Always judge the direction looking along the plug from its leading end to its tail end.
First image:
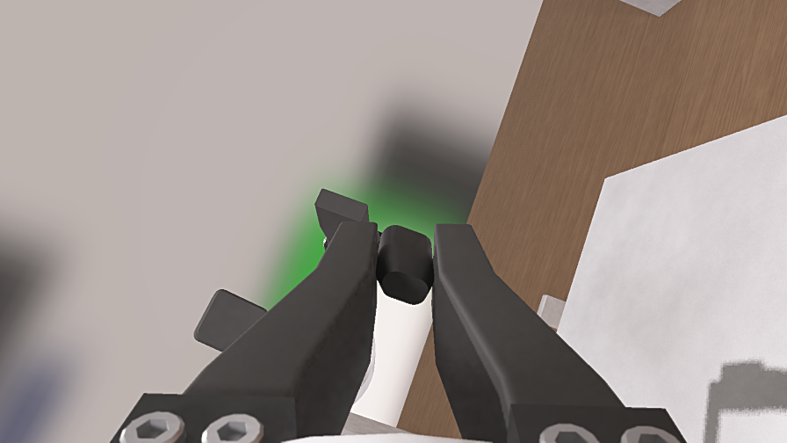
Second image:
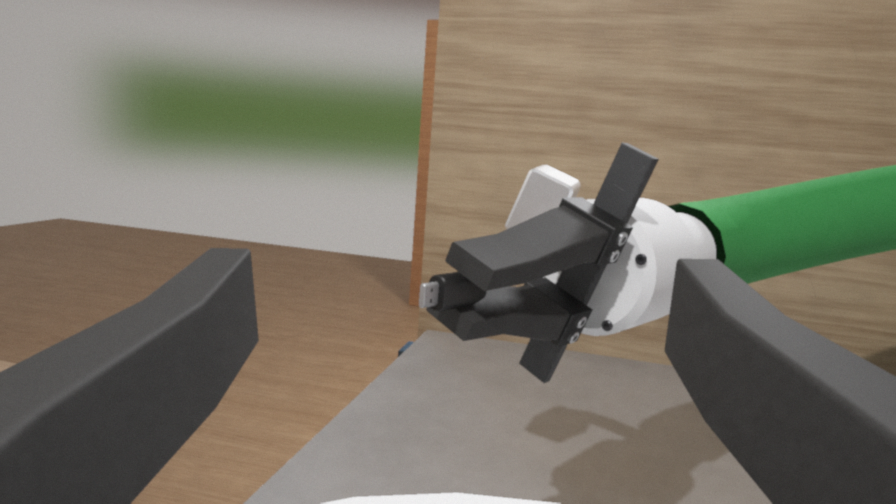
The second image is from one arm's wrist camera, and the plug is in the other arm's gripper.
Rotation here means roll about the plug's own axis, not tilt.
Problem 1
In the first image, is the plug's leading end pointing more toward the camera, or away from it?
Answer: away
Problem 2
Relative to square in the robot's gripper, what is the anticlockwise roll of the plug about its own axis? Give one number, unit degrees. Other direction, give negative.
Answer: 20
